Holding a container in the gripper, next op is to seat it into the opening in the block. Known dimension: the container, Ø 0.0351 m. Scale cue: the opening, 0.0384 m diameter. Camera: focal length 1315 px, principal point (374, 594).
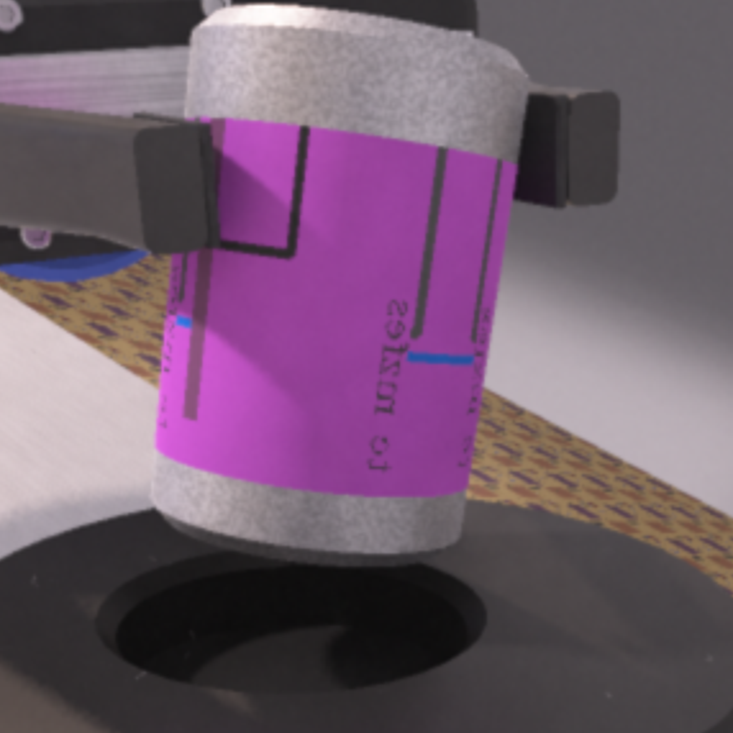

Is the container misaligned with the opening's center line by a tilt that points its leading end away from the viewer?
No
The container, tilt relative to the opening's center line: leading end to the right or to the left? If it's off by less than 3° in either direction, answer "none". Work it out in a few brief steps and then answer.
Leading end at (304, 529)
50 mm back along its center line: (361, 61)
If it were straight, that would be at (299, 53)
The difference has a component of 63.3 px to the right
At about 9.84 px/mm, that's 63.3 / 9.84 = 6.4 mm
Its tail end leans asin(6.4 / 50) = 7° that way, so its leading end points to the left
Answer: Left
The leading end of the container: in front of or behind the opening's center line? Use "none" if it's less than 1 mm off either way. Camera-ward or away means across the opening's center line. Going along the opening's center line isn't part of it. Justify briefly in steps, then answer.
Leading end at (304, 529), opening at (292, 609)
Gap along the axis ≈ 6.4 mm
Pushed straight in, it lands at (305, 582)
Its miss has a component of 27.2 px away from the viewer
Scale that way ≈ 3.24 px/mm
Offset = 27.2 / 3.24 = 8.4 mm
Answer: Behind
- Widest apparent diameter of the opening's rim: 353 px
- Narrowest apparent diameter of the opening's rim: 133 px
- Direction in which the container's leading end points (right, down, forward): [-0.13, 0.96, 0.26]
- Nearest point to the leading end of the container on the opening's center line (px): (292, 554)
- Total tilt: 9°
